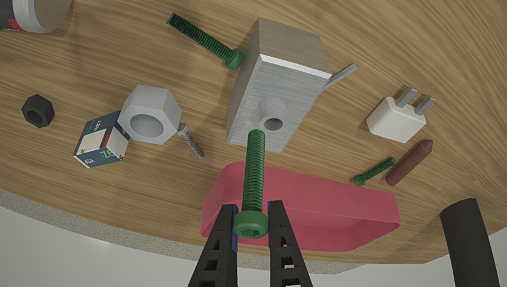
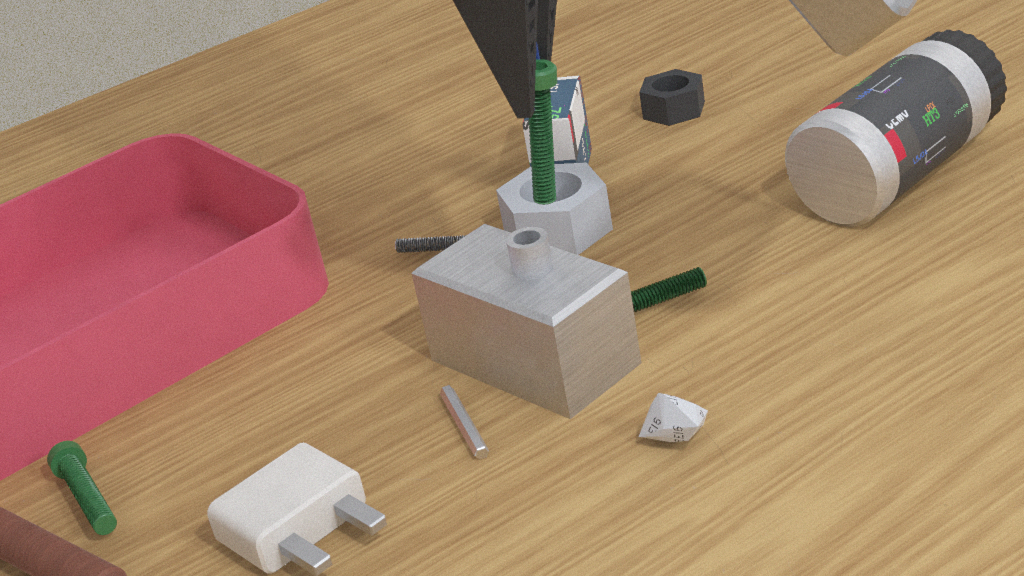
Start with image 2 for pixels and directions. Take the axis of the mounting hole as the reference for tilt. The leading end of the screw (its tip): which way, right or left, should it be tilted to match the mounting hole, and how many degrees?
Right, 6°
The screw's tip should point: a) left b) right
b
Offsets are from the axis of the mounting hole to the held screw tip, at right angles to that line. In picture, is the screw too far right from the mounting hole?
Yes
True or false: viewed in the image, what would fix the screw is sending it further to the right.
False
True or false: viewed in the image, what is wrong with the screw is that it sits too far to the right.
True
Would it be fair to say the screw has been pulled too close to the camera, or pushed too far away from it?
pushed
